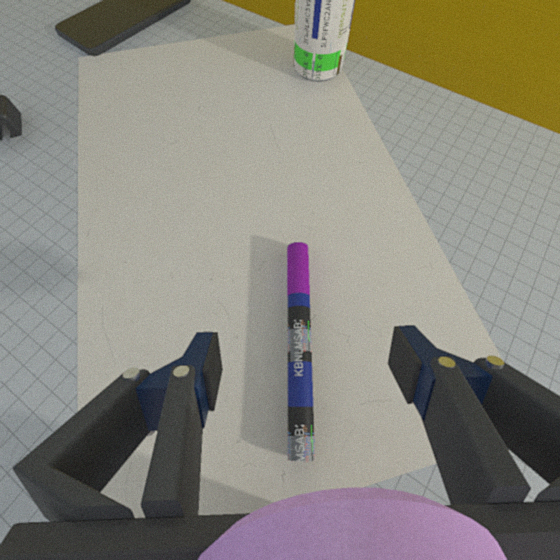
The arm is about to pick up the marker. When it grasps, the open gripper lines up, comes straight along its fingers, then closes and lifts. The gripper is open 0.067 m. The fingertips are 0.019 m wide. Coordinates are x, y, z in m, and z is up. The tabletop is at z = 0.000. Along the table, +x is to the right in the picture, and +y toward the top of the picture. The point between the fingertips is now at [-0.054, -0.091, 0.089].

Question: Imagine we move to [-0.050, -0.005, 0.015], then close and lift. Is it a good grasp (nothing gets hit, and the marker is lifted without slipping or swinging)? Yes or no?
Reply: Yes

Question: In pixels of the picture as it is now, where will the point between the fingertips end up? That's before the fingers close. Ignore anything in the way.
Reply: [298, 250]

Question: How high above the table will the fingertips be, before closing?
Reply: 0.015 m

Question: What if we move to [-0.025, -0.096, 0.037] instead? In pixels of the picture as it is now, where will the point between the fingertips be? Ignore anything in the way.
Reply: [351, 376]

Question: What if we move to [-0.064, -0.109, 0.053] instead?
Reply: [278, 401]

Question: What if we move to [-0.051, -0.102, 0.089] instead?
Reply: [315, 377]

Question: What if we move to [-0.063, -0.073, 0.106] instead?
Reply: [283, 289]

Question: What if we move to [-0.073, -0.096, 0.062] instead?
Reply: [260, 370]

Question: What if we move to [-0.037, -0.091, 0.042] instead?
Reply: [330, 365]

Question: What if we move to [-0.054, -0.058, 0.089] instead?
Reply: [303, 272]

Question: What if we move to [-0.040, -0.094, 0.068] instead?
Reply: [332, 364]
